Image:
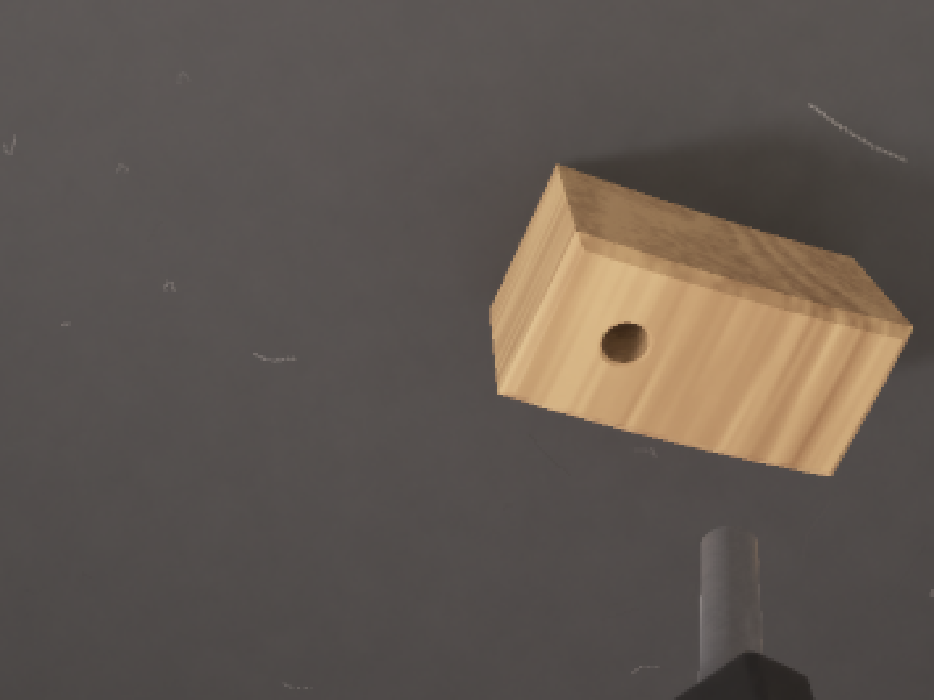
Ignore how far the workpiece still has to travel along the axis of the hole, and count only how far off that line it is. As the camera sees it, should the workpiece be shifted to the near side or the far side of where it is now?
the near side

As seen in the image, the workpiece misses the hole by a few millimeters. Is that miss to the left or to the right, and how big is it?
To the right, 2.6 mm

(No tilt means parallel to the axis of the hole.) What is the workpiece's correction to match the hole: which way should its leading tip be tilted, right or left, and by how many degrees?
Left, 13 degrees
